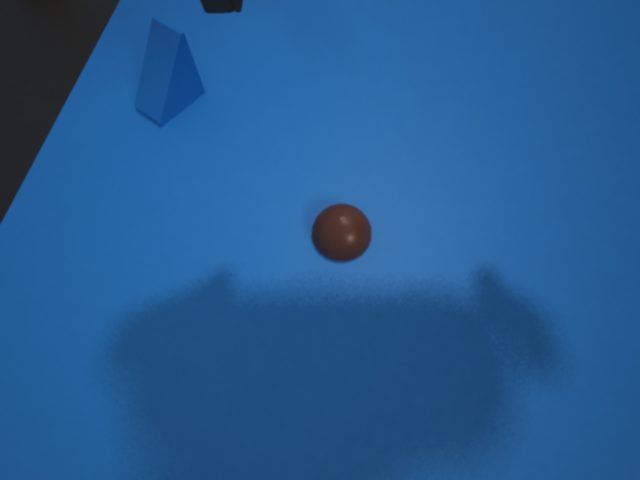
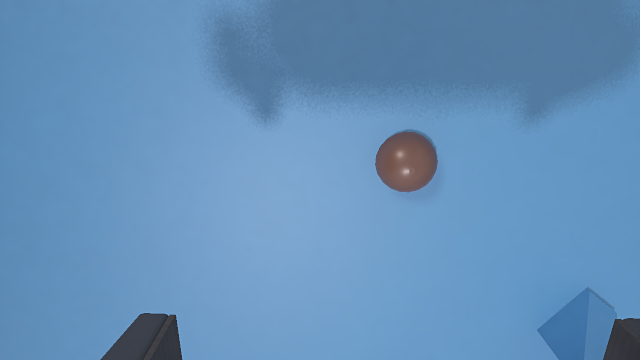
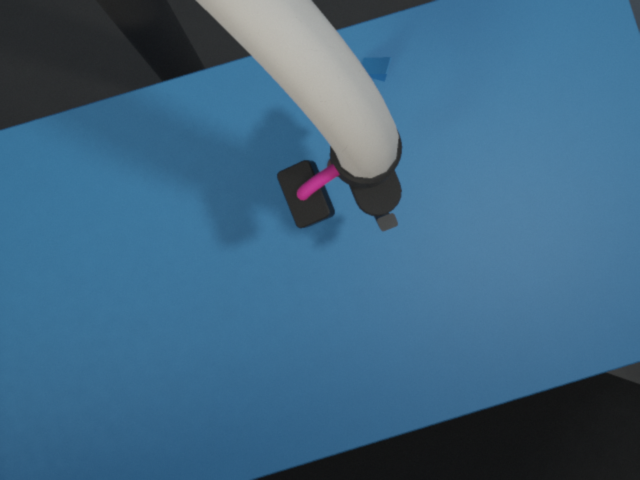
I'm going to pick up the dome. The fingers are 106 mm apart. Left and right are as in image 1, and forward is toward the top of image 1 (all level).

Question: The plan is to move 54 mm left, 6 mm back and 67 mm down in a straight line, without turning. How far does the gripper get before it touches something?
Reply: All the way
